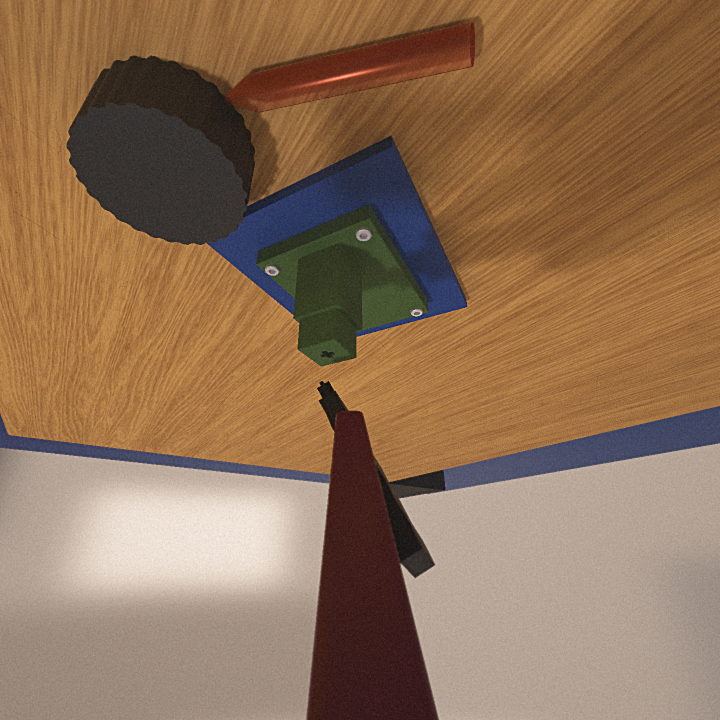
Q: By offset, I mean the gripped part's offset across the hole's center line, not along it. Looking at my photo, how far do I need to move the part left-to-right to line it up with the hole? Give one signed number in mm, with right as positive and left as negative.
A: +1 mm

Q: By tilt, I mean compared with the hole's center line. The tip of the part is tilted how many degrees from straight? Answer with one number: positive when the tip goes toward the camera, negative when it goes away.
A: -28°

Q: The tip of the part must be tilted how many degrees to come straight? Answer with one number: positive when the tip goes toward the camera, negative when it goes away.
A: +28°

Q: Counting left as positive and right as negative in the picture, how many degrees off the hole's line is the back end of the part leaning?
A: -20°

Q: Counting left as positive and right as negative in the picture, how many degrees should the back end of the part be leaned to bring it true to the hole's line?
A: 20°

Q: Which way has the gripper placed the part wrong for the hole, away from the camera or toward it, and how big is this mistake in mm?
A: Away from the camera, 4 mm.
